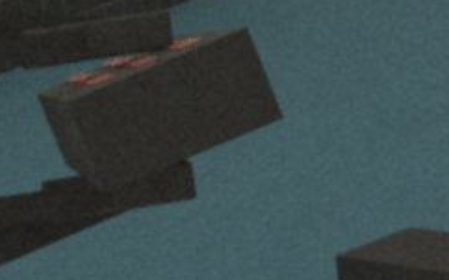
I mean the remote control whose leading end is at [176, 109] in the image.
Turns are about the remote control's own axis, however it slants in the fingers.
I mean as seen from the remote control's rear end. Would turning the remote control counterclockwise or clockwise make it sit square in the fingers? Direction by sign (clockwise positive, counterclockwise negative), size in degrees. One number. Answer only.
-14

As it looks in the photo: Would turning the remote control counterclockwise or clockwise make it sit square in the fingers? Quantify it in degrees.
14 degrees clockwise

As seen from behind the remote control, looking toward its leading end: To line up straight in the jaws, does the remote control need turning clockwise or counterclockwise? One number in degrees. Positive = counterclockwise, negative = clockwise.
+14
